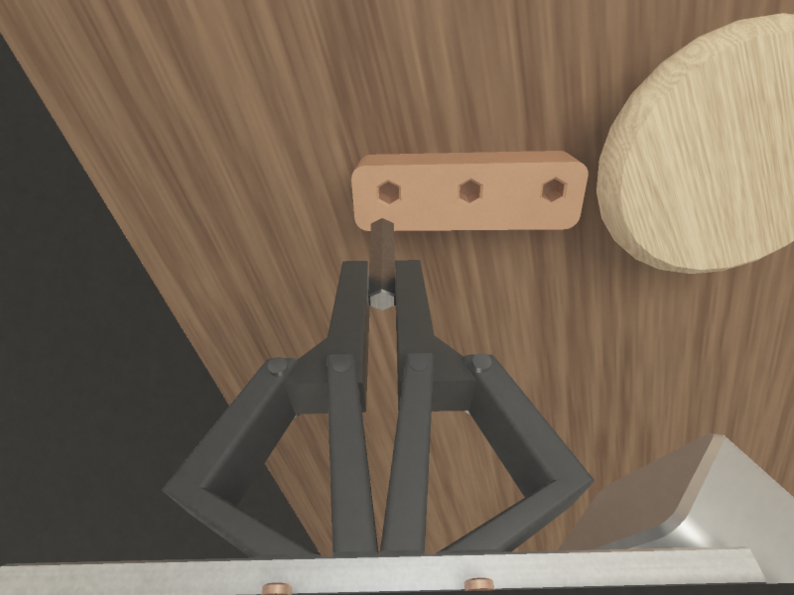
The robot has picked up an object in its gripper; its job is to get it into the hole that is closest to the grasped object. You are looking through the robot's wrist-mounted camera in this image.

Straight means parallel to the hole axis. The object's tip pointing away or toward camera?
toward

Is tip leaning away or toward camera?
toward

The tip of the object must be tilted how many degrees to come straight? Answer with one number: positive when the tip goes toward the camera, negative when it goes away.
-16°

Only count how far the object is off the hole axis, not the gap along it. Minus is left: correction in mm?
-0.9 mm

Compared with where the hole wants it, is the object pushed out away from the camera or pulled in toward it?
Pushed out

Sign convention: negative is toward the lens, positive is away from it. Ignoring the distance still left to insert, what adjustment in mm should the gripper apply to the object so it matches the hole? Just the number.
-1.2

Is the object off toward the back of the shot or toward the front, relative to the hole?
Toward the back

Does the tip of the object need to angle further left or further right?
Further right

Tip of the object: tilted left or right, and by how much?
Left by 8°

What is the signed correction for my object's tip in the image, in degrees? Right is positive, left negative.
8°
